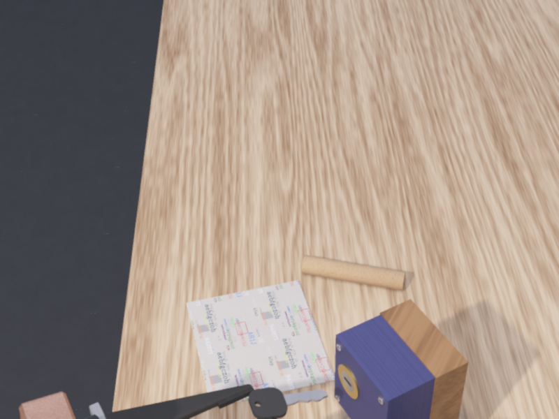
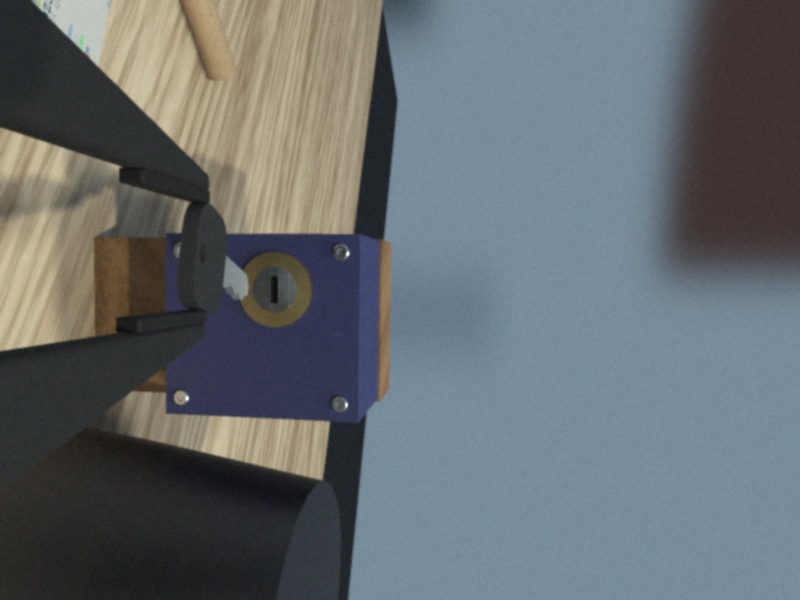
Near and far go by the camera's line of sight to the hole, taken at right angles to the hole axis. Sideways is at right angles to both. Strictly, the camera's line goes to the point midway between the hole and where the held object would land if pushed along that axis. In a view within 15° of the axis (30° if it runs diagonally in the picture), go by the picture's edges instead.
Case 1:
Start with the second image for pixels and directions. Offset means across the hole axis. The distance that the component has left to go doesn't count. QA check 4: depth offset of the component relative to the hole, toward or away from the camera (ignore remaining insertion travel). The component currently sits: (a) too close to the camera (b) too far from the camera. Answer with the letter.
b

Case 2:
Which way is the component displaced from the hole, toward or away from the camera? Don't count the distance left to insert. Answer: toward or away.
away

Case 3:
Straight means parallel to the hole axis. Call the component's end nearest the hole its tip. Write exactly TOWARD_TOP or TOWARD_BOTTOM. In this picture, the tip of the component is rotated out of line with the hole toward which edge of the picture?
TOWARD_BOTTOM

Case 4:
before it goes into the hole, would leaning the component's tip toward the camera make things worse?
no

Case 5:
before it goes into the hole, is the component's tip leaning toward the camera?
no
